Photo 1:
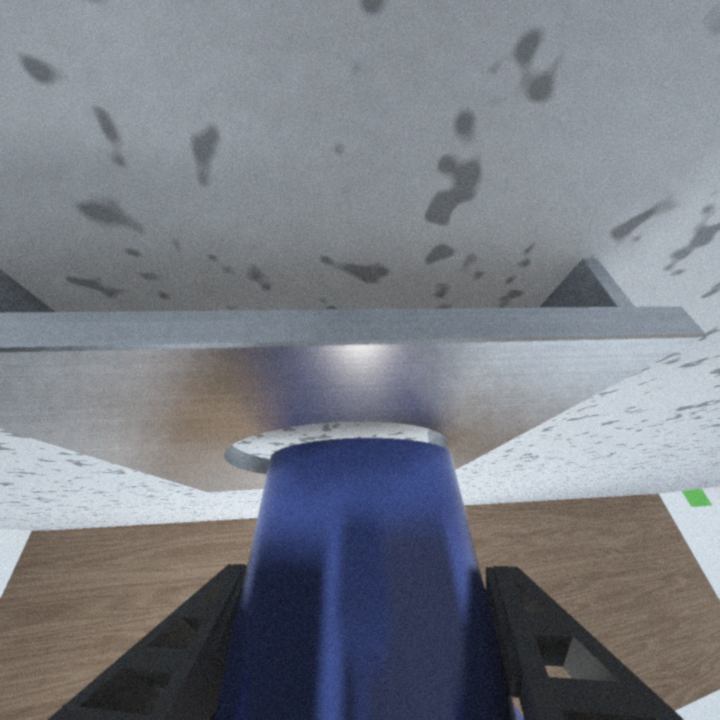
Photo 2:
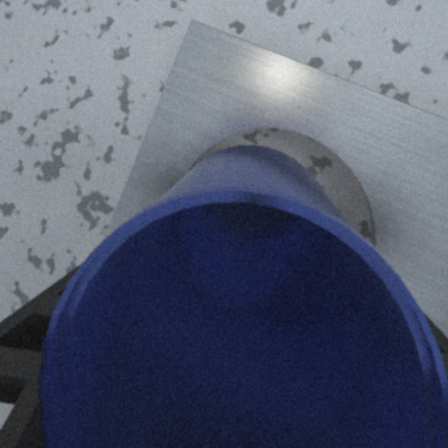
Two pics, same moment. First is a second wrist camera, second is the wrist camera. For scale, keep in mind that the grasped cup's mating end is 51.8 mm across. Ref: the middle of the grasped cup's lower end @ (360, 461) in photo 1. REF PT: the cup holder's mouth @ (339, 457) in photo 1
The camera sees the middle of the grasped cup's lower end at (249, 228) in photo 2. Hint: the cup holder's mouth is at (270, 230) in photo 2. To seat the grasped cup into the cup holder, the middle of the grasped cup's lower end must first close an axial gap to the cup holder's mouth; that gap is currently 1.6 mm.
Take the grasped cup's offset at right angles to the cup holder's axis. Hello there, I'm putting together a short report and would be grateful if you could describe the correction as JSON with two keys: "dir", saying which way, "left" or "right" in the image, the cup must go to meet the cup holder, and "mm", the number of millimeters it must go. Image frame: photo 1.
{"dir": "left", "mm": 6.2}
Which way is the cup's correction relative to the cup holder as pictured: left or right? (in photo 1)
Left
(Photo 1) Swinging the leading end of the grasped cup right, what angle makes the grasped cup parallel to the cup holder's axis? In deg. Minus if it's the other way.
-3
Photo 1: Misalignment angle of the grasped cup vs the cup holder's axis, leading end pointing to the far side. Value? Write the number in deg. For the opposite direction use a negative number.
-1
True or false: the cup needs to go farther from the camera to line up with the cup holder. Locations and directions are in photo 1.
True
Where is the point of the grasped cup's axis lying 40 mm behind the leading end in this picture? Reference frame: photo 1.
(364, 648)
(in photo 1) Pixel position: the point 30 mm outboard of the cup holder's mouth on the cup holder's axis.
(343, 583)
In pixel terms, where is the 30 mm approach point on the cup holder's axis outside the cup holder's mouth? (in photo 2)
(265, 300)
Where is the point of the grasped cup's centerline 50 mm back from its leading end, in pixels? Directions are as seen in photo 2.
(235, 398)
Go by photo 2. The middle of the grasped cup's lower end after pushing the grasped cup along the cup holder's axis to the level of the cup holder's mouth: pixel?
(250, 226)
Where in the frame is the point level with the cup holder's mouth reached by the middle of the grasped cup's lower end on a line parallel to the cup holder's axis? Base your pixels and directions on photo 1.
(360, 455)
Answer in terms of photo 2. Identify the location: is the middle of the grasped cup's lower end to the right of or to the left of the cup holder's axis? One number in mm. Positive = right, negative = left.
-6.3
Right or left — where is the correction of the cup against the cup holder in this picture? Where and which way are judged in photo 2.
Right
